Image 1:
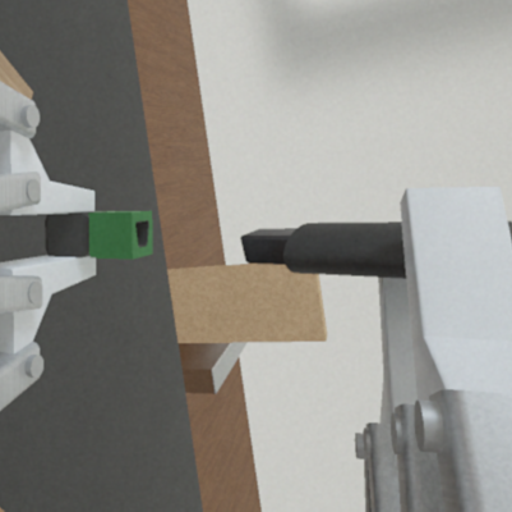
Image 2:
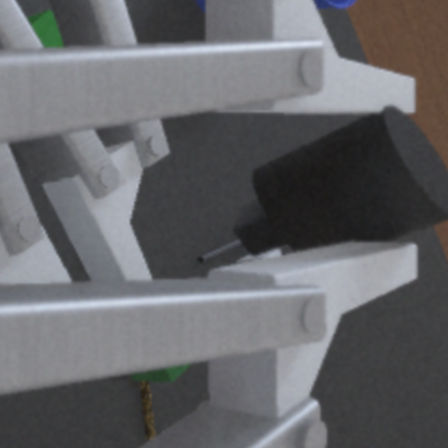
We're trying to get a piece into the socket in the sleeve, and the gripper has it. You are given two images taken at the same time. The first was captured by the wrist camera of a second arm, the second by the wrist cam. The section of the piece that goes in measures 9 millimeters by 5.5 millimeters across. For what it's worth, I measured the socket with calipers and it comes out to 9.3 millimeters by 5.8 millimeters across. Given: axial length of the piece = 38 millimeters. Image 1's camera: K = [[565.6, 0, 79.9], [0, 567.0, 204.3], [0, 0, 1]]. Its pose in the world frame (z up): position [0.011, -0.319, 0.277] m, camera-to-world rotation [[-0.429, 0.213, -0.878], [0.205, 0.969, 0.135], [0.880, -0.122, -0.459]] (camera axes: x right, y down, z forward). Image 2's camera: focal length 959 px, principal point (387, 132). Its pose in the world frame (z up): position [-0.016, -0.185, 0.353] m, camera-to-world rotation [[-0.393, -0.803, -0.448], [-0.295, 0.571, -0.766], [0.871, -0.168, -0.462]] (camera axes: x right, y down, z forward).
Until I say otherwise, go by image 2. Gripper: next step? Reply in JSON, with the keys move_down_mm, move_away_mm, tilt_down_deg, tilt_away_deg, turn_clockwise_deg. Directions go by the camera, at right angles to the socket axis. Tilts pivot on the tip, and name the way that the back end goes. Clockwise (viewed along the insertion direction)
{"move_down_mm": 17.2, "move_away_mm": 11.5, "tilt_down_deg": 13, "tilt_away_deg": 7, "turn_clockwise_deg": 6}
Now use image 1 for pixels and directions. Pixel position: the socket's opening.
(142, 233)
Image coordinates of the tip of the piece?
(251, 246)
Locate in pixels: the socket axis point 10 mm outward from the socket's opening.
(183, 234)
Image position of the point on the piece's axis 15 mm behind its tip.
(336, 247)
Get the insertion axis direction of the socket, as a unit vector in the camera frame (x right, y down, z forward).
[-0.90, 0.01, 0.44]
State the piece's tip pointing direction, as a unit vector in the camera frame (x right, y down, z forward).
[-0.75, 0.03, 0.66]
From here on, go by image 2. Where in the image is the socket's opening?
(176, 334)
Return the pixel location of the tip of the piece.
(250, 234)
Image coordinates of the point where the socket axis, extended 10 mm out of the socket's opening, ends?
(215, 334)
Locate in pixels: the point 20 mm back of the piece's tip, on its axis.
(334, 199)
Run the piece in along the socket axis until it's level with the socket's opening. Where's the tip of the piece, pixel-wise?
(132, 241)
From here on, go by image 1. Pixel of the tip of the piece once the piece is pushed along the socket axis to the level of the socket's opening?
(108, 243)
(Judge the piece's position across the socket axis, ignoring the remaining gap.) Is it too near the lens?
Yes
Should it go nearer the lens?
No
